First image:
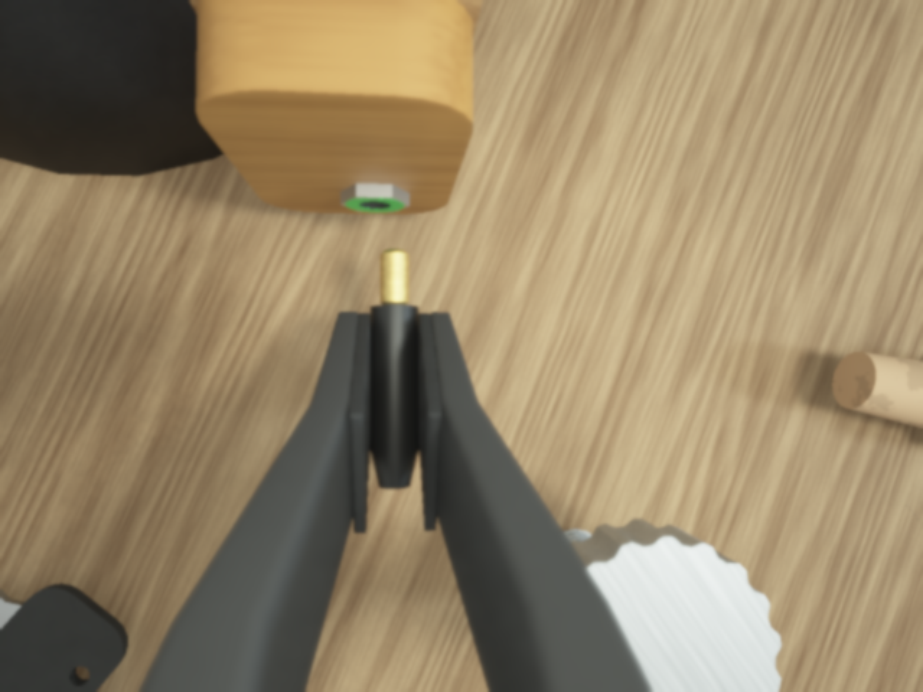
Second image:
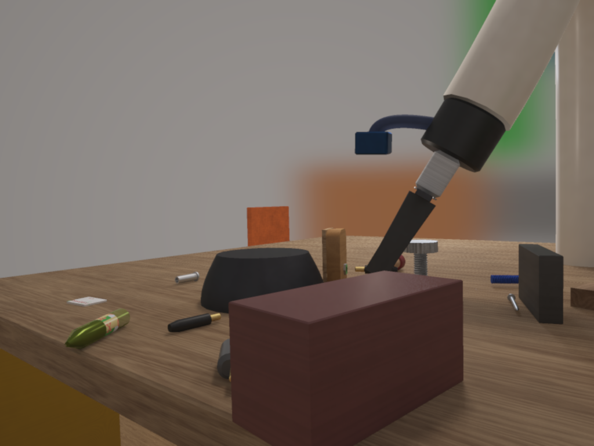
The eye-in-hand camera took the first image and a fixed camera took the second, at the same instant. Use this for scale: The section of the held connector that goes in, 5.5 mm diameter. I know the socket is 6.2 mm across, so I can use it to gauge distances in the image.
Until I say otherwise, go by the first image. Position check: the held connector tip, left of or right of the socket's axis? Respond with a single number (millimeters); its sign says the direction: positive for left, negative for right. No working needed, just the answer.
-3.7
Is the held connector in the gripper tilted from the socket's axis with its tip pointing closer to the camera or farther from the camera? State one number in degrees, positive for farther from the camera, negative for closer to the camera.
0.0
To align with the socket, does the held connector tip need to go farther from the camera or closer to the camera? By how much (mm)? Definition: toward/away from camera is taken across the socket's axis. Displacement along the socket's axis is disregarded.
Closer, 0.3 mm
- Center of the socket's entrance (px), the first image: (375, 205)
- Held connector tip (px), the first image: (394, 250)
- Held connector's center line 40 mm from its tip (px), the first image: (394, 457)
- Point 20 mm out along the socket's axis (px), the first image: (375, 307)
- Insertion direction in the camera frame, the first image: [-0.01, -1.00, 0.05]
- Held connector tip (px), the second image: (355, 269)
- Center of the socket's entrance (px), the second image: (346, 269)
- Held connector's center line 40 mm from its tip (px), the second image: (392, 270)
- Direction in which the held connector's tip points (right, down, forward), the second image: [-0.96, 0.01, 0.28]
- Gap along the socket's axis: 8.8 mm
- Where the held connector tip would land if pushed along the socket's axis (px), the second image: (347, 269)
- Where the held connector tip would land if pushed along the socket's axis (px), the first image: (394, 206)
